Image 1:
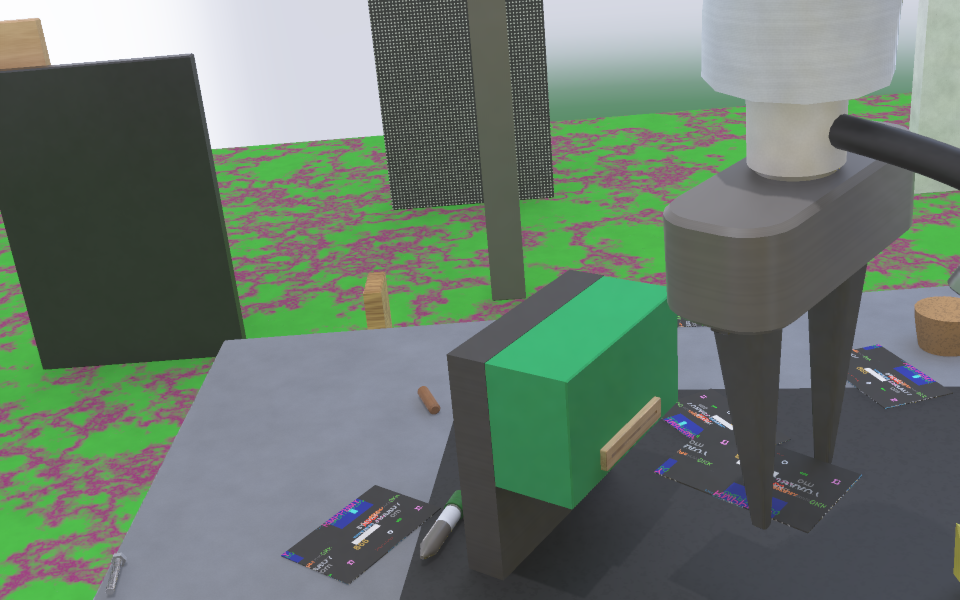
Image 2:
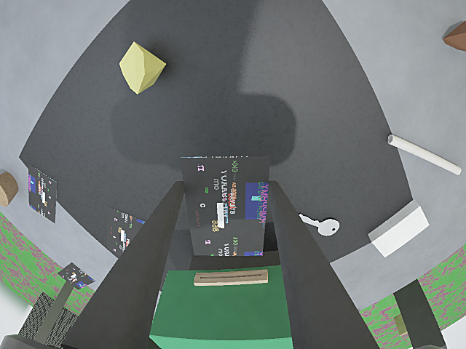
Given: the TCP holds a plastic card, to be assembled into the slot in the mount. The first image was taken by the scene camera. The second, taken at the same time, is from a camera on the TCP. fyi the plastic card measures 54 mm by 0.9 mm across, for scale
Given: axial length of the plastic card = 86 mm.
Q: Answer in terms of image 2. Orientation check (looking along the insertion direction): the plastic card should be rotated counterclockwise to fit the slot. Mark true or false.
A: False
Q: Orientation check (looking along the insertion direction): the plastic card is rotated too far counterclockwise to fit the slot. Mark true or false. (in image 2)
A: True
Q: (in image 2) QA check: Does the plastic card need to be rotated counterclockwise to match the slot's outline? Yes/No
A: No
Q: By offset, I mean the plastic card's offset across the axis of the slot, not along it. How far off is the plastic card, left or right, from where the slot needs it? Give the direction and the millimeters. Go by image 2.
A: 4 mm right
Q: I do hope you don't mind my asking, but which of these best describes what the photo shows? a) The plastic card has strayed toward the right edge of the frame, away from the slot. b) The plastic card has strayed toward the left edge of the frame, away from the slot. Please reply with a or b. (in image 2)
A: a
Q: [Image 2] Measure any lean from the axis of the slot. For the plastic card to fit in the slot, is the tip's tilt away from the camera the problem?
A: Yes
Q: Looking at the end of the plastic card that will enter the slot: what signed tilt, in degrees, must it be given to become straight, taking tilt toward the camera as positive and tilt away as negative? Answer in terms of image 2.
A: 2.4°
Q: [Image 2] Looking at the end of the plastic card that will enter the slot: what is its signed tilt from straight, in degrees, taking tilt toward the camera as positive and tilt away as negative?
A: -2.4°
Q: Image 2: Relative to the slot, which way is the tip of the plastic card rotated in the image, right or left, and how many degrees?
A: Left, 9.1 degrees
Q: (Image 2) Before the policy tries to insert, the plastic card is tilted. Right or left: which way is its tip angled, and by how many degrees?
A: Left, 9.1 degrees
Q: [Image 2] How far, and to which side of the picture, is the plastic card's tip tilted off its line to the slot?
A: 9.1° to the left
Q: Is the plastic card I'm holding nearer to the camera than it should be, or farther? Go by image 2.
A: It's nearer than it should be.
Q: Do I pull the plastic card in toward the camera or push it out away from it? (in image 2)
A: Push it out away from the camera, 3 mm.
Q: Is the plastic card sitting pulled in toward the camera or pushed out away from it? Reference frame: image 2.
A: Pulled in toward the camera, 3 mm.
